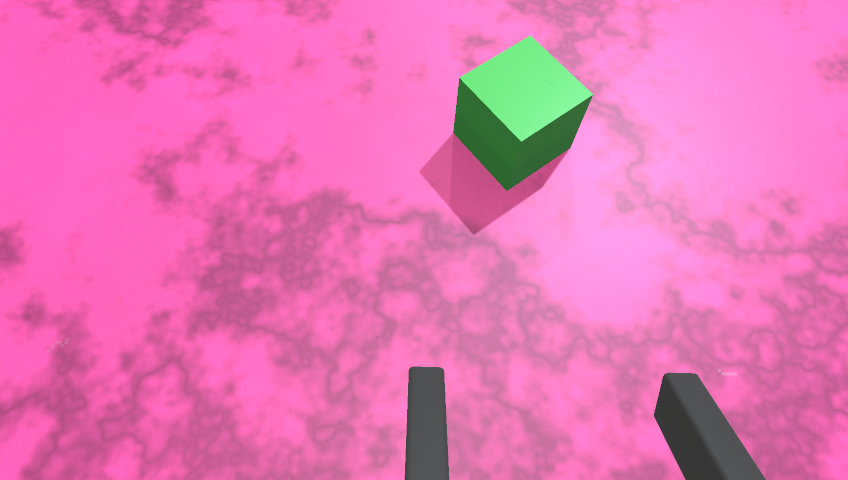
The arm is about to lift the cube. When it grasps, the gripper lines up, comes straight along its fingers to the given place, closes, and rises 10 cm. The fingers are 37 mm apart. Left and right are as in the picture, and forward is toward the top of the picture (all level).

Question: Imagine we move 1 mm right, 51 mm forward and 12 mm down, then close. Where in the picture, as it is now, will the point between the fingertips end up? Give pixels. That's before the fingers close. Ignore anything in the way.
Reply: (522, 174)

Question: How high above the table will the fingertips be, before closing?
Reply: 15 mm

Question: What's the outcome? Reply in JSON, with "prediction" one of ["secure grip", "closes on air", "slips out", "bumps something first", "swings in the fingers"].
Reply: {"prediction": "closes on air"}
